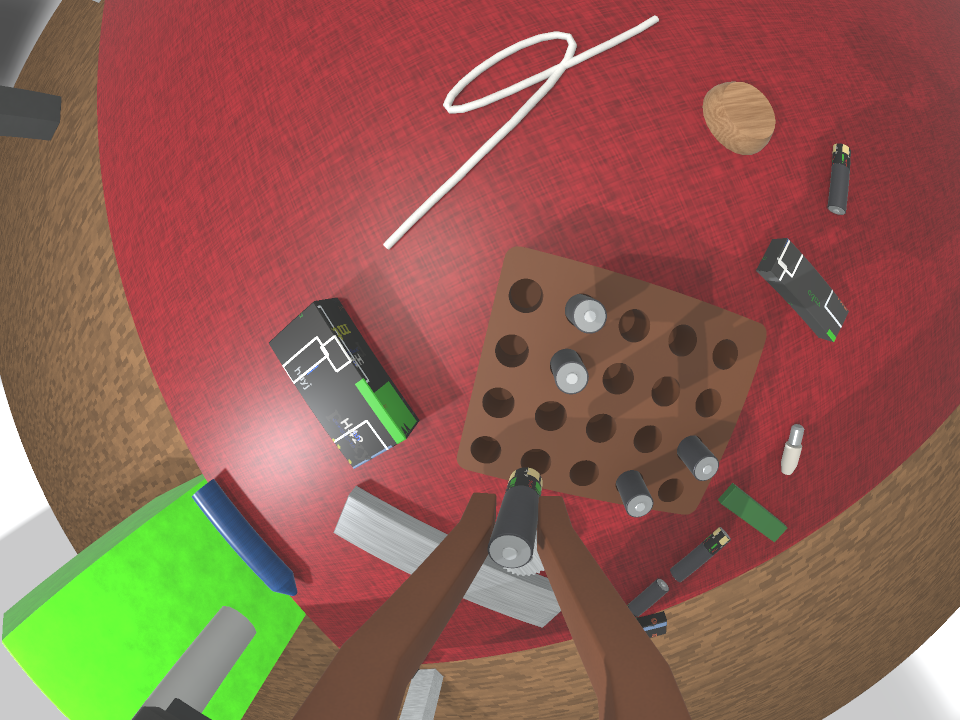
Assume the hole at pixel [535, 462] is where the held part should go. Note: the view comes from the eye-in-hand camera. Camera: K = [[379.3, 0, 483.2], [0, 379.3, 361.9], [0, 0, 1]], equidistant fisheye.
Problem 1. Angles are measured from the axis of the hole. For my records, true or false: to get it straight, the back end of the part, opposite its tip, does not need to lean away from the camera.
False
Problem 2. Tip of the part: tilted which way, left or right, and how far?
5° to the right
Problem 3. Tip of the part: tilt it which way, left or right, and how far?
5° to the left
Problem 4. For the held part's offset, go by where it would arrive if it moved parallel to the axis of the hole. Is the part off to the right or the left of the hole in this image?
The left
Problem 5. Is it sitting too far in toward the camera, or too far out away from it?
Too far in toward the camera
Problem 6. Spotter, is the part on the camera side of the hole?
Yes
